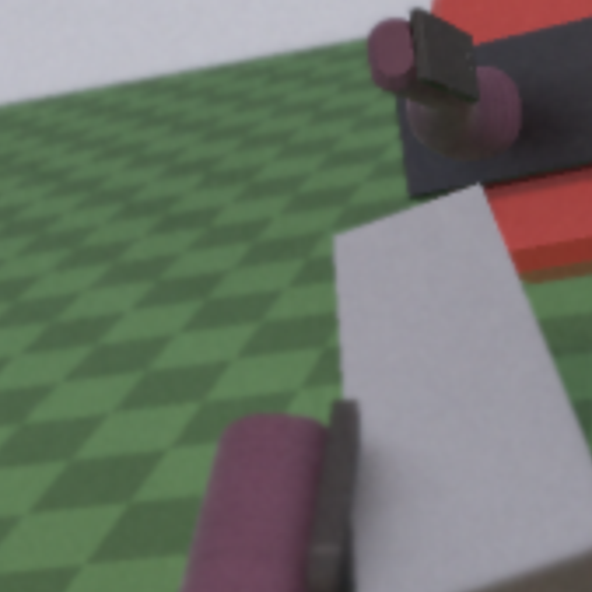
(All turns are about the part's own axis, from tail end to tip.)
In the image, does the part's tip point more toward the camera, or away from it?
Away

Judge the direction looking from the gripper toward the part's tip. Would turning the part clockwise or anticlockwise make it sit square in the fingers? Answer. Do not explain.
Clockwise
